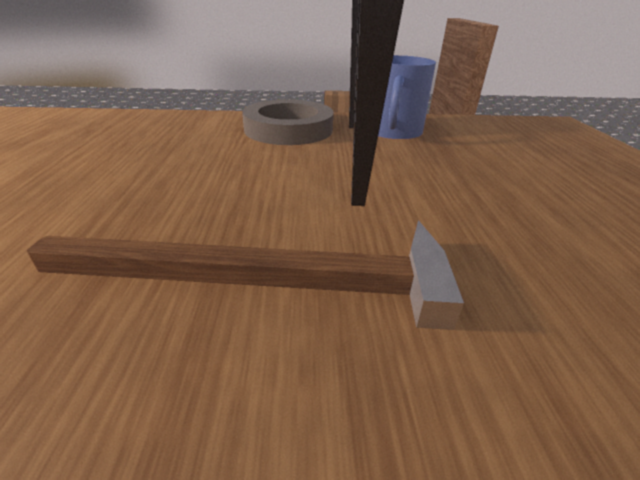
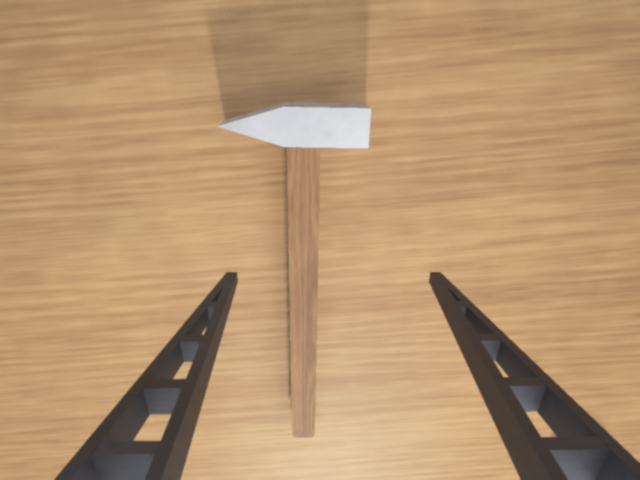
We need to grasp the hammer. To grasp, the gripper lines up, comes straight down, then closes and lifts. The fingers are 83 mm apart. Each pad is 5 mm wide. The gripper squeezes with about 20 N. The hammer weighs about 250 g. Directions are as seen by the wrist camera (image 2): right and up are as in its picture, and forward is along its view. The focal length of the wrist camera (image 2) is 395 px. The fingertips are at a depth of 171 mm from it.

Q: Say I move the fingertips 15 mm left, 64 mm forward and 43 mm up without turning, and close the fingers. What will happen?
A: It's held firmly, and lifts cleanly.

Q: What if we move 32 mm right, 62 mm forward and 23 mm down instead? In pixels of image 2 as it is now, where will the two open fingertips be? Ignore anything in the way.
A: [314, 306] and [454, 306]
